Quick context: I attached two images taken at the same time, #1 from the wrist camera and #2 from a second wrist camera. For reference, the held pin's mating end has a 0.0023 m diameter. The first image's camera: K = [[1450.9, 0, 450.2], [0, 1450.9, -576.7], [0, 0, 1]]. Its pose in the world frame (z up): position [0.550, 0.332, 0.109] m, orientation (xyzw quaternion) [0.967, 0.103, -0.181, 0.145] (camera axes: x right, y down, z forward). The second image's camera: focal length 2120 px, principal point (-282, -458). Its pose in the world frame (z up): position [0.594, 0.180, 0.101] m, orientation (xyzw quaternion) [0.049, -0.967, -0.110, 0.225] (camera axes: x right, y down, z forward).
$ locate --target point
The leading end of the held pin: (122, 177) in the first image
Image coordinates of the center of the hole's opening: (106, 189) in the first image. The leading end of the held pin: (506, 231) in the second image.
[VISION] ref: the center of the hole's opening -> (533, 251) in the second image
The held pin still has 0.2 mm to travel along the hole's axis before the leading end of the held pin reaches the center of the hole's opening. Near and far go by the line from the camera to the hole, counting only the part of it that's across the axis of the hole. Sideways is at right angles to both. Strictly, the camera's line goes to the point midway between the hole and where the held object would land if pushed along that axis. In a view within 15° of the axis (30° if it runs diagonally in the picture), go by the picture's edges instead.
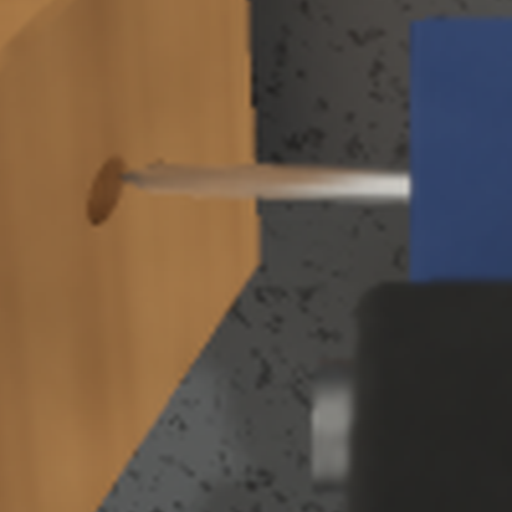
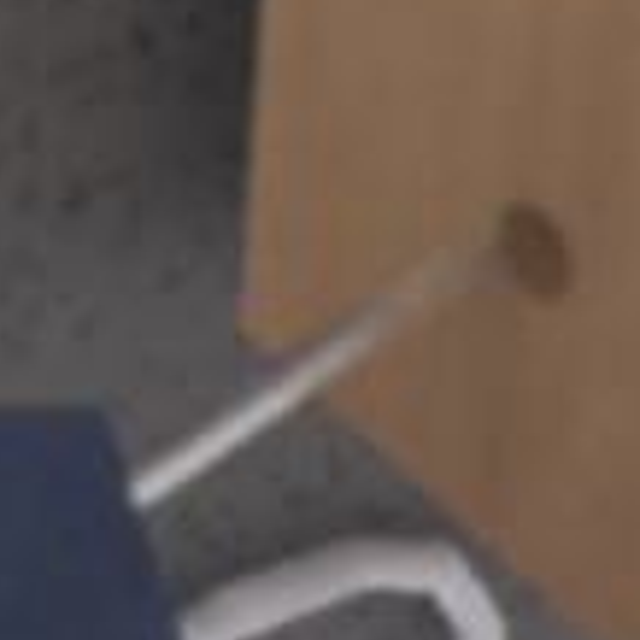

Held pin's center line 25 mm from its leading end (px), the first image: (383, 185)
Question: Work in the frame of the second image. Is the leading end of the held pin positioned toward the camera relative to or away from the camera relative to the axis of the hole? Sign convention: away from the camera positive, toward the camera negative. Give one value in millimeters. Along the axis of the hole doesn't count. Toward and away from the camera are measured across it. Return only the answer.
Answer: 1
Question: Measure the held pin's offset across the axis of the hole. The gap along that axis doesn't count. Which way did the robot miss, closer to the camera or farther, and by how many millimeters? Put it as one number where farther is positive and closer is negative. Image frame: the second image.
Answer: +1 mm
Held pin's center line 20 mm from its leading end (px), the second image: (213, 428)
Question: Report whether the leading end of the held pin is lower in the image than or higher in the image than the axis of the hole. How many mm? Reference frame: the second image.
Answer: Higher, 1 mm
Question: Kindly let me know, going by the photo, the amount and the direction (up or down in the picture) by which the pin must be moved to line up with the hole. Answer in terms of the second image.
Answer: Down, 1 mm
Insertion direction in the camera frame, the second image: [0.91, -0.11, 0.41]
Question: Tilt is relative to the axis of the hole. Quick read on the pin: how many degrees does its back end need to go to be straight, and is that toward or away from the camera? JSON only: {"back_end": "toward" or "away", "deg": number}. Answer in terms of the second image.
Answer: {"back_end": "toward", "deg": 12.0}
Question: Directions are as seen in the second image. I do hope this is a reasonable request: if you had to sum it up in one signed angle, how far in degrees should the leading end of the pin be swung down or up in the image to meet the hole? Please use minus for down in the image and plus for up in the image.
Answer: -13.0°
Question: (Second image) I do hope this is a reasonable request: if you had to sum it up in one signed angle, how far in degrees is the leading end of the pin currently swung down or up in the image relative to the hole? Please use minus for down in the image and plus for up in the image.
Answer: +13.0°
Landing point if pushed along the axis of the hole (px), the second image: (509, 230)
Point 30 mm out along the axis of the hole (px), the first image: (449, 307)
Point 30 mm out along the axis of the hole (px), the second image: (60, 410)
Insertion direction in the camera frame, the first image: [-0.93, -0.10, 0.37]
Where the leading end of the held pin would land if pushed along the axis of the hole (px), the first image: (119, 176)
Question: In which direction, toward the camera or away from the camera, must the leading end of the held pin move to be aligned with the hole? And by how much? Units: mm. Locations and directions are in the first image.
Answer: Toward, 1 mm
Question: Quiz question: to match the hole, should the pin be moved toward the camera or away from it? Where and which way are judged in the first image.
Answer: Toward it
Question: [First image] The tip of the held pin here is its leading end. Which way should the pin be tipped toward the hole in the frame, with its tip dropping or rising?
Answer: rising
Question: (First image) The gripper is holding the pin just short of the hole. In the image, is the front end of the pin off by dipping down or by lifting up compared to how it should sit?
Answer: down
